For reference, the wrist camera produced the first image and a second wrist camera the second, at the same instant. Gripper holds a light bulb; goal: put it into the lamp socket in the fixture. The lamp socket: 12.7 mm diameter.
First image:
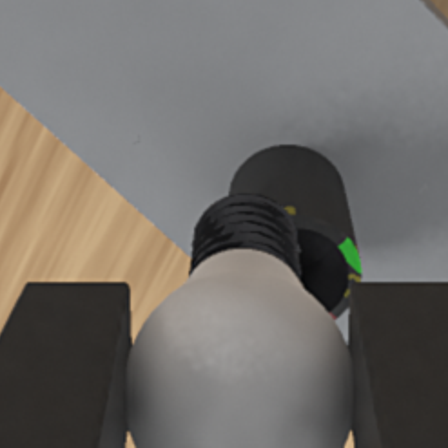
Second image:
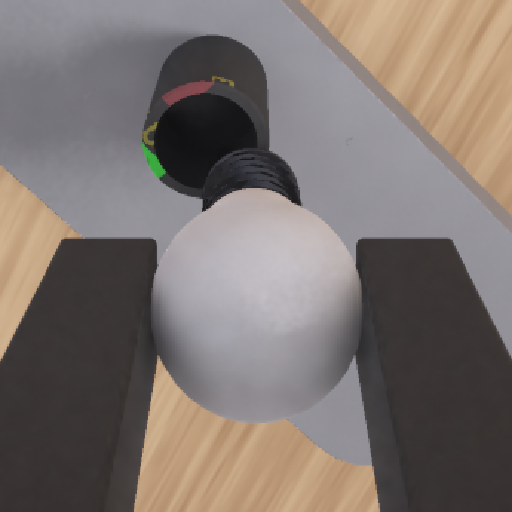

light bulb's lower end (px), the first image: (246, 237)
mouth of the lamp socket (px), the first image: (294, 276)
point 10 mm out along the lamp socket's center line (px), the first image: (299, 329)
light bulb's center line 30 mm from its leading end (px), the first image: (238, 428)
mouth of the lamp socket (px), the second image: (205, 142)
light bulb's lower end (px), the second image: (250, 190)
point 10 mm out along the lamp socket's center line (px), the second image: (200, 179)
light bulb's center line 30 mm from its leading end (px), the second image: (258, 336)
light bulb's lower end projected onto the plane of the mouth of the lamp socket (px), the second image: (250, 185)
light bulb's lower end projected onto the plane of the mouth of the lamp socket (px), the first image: (246, 231)

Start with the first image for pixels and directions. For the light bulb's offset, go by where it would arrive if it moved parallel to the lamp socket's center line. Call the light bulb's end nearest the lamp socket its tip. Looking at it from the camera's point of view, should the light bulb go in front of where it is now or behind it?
behind

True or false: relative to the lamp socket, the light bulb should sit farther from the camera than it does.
True

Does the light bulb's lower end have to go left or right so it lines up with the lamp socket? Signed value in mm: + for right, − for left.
5.2

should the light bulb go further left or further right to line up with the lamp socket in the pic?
further right

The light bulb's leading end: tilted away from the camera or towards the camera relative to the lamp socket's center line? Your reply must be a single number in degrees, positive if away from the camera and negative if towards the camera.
-1

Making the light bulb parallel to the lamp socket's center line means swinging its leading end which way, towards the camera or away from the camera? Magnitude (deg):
away, 1 degree

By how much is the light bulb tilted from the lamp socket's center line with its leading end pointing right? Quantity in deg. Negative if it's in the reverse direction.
2

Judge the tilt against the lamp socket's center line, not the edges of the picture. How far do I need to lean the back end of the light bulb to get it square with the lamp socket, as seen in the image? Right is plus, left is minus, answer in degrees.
2°
